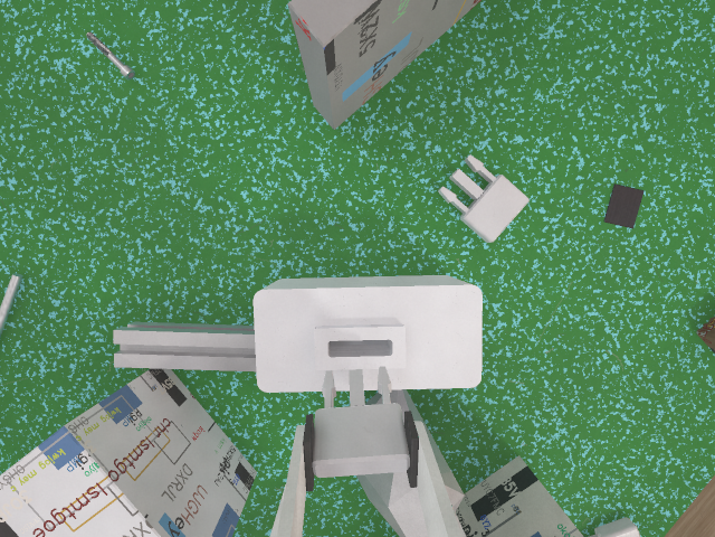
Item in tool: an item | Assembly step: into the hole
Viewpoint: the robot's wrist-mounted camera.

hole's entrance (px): (360, 348)
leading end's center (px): (356, 373)
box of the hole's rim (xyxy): [327, 339, 392, 357]
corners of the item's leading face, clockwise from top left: (325, 370), (385, 366), (386, 376), (327, 381)
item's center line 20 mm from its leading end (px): (358, 414)
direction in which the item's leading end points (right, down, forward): [-0.02, -0.51, 0.86]
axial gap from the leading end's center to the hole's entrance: 12 mm
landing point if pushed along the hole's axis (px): (355, 364)
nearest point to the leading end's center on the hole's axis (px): (361, 356)
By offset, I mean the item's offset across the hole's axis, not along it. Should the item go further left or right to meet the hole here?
right
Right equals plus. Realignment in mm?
3 mm
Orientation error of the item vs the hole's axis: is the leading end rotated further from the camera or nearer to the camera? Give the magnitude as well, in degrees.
26 degrees nearer
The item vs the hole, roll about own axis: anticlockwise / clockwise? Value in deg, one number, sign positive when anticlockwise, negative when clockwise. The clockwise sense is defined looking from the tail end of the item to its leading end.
4
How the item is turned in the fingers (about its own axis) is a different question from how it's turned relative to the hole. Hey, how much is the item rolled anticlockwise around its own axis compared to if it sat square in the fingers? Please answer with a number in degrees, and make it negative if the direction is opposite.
4
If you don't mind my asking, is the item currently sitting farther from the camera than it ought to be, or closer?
farther
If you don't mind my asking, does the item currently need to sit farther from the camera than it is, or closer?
closer
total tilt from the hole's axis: 26 degrees
